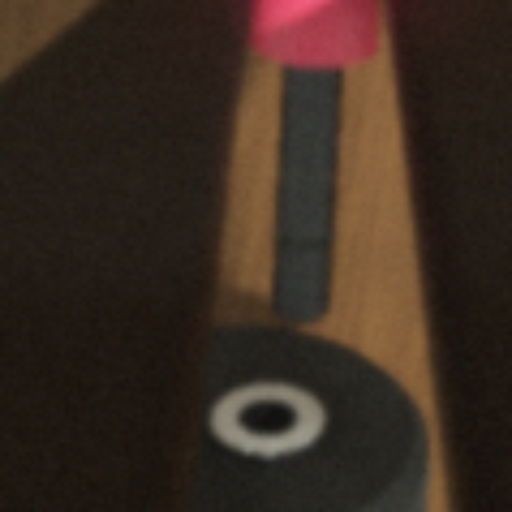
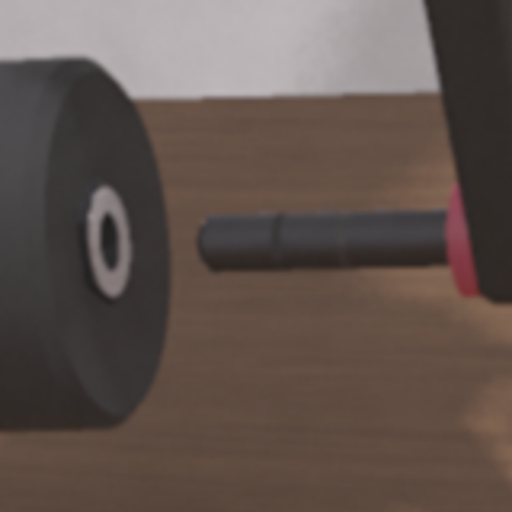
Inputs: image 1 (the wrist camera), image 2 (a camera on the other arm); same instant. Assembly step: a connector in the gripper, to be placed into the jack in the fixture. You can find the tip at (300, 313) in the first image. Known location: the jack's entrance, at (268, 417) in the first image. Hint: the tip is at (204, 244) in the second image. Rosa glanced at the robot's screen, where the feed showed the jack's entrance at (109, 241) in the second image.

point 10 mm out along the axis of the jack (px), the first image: (268, 333)
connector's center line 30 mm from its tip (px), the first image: (314, 43)
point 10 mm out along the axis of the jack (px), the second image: (193, 238)
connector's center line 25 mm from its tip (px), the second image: (419, 238)
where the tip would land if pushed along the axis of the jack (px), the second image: (99, 248)
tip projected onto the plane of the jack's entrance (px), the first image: (299, 418)
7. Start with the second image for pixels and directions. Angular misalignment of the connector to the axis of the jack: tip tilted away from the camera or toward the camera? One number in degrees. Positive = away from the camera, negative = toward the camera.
2
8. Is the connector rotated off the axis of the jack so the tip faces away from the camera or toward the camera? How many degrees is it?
away, 2°
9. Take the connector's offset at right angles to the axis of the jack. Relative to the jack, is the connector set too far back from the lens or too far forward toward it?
Too far forward toward the lens, 3 mm.
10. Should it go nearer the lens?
No
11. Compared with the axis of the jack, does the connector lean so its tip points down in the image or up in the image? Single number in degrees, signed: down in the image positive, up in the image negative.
-1
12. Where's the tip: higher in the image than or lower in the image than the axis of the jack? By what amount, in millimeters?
lower, 1 mm
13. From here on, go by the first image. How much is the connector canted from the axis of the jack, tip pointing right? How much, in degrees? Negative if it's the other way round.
-2
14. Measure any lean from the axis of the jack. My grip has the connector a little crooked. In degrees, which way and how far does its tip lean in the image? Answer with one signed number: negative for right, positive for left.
2°
